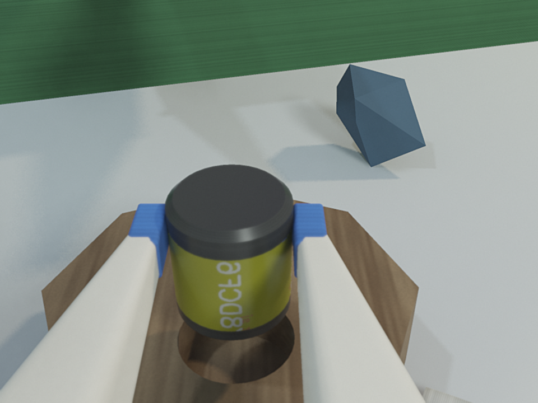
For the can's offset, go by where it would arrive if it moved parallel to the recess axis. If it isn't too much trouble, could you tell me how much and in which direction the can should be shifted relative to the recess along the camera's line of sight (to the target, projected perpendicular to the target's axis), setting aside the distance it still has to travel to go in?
1.1 mm away from the camera
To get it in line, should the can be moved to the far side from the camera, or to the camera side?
To the far side from the camera, 1.1 mm.
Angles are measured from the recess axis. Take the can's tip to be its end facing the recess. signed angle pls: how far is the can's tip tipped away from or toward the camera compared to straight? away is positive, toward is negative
+2.4°
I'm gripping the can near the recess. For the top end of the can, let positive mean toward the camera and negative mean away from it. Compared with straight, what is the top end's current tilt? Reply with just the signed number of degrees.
2.4
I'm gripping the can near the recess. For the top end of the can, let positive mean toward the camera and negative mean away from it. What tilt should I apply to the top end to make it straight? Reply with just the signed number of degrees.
-2.4
